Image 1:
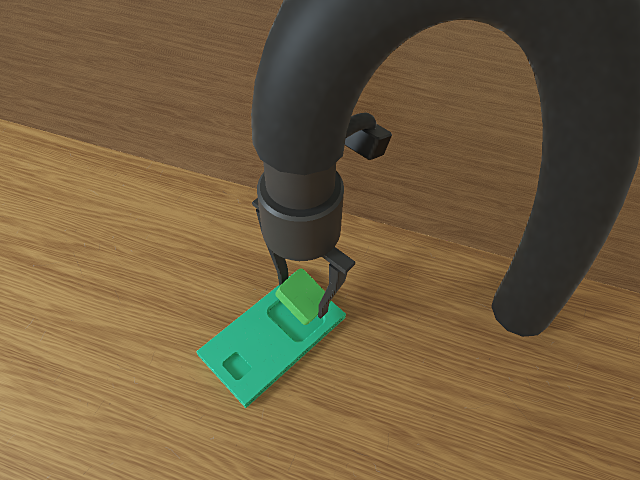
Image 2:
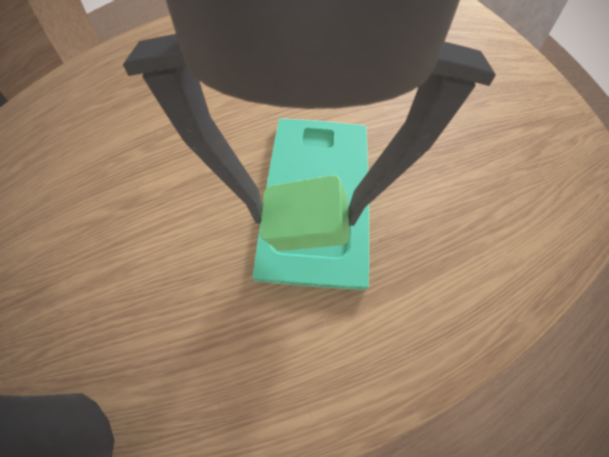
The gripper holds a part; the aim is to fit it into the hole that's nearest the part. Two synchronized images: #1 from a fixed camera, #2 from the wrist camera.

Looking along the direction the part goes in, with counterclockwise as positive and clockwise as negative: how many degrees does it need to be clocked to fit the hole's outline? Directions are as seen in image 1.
-3°
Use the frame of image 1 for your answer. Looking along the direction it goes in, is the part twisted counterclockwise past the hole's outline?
Yes.
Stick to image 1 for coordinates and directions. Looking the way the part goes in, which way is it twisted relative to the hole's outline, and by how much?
Counterclockwise, 3°
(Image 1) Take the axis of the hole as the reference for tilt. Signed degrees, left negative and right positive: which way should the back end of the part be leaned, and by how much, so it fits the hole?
-14°
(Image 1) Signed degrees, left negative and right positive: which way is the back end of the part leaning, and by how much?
+14°
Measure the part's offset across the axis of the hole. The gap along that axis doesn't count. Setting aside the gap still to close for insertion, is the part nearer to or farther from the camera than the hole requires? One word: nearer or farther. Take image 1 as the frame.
farther
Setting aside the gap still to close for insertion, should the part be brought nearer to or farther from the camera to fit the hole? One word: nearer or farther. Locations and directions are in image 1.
nearer
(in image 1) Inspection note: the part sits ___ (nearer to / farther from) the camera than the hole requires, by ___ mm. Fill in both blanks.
Farther from, 5 mm
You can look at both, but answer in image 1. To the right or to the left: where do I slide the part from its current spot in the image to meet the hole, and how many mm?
To the left, 6 mm
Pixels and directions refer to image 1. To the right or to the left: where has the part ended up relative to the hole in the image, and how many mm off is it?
To the right, 6 mm
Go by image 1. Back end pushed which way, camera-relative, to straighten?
Away from the camera.
